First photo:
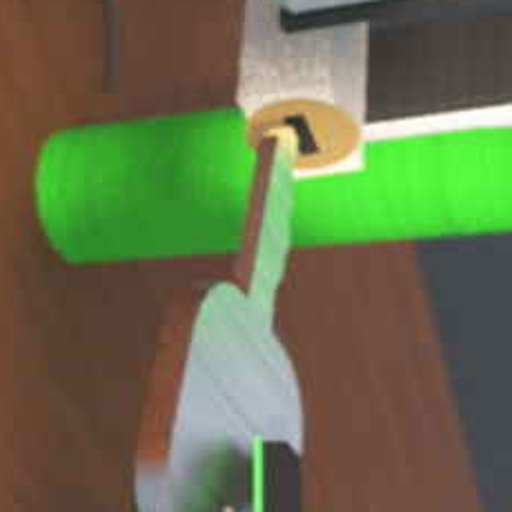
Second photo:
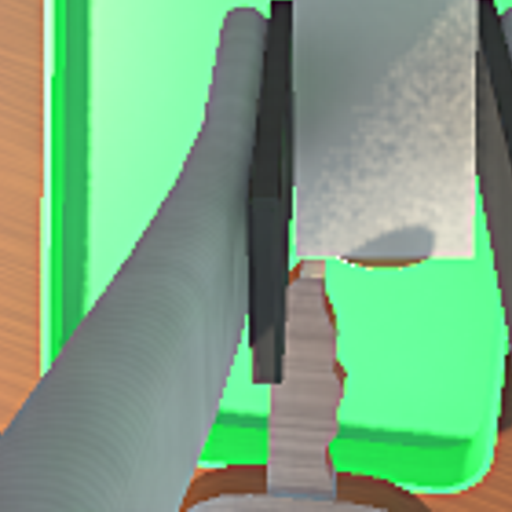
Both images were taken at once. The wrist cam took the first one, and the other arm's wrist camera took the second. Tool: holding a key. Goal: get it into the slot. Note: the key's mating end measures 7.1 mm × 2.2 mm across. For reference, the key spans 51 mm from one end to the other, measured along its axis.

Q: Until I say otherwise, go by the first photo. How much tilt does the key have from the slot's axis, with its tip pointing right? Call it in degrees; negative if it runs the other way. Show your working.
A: Tip at (285, 134)
30 mm back along its center line: (240, 378)
If it were straight, that would be at (267, 382)
The difference has a component of 27.1 px left
At about 10.23 px/mm, that's 27.1 / 10.23 = 2.6 mm
Its back end leans asin(2.6 / 30) = 5° that way, so its tip points right
Answer: 5
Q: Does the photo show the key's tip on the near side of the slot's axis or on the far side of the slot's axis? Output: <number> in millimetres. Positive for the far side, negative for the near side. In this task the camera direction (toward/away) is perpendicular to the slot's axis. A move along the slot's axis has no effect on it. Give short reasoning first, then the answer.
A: The first photo: tip at (285, 134), slot at (302, 135)
The second photo: tip at (313, 268), slot at (382, 219)
Let g be the gap along the axis, d the offset away from the first photo's camera, and s the offset to the right in the first photo
s ≈ -1.9 mm
In the first photo it looks 0.0 mm out along the axis: 0.79 g + 0.61 d = 0.0
In the second photo it looks -6.3 mm across the axis (right is positive): 0.93 d + 0.36 s = -6.3
Solving: g = 4.7 mm, d = -6.0 mm
Answer: -6.0
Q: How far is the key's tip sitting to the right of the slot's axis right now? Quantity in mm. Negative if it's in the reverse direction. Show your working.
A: Tip at (285, 134), slot at (302, 135)
Gap along the axis ≈ 4.6 mm
Pushed straight in, it lands at (287, 100)
Its miss has a component of 16.8 px left
Scale that way ≈ 8.95 px/mm
Offset = 16.8 / 8.95 = 1.9 mm
Answer: -1.9
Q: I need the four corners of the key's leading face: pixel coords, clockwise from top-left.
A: (272, 129), (291, 126), (297, 139), (279, 141)
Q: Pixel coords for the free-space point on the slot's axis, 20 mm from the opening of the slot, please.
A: (292, 286)
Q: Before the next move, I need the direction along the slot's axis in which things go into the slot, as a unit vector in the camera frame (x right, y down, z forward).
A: [0.07, -0.90, 0.43]
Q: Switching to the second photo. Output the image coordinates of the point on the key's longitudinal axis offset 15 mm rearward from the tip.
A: (308, 405)
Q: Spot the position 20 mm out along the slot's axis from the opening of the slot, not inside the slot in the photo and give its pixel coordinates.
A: (382, 418)
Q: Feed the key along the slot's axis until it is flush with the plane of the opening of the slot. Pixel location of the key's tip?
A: (312, 221)
